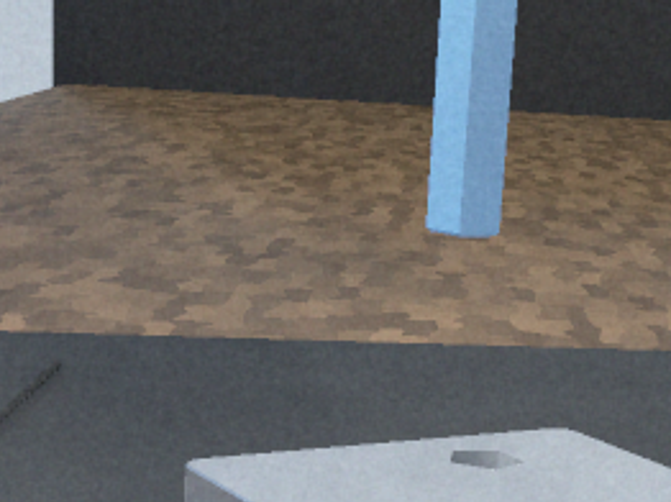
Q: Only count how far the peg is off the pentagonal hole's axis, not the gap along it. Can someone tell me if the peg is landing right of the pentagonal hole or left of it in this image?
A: It's landing left of it.
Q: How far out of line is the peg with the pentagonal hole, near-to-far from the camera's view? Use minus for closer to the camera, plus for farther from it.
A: +5.4 mm
